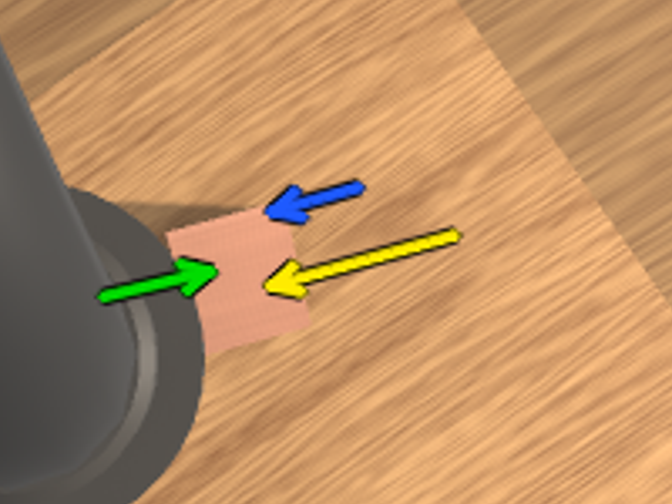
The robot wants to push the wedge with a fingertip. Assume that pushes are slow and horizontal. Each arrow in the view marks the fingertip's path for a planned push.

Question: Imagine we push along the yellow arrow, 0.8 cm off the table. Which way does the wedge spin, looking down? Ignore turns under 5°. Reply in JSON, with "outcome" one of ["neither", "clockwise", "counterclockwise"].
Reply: {"outcome": "clockwise"}

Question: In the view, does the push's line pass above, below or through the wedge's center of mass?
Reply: Below it

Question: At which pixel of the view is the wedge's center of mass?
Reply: [235, 264]

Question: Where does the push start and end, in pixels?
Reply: From [454, 235] to [271, 286]
